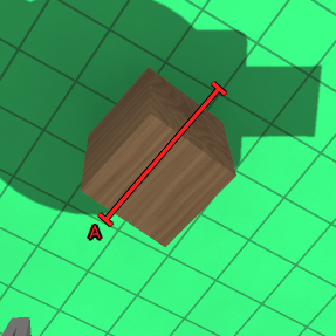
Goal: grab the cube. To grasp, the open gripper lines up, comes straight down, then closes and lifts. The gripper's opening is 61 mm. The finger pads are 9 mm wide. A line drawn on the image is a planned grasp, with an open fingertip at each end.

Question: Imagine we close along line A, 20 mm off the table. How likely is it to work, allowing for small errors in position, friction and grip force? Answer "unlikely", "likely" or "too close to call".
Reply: likely
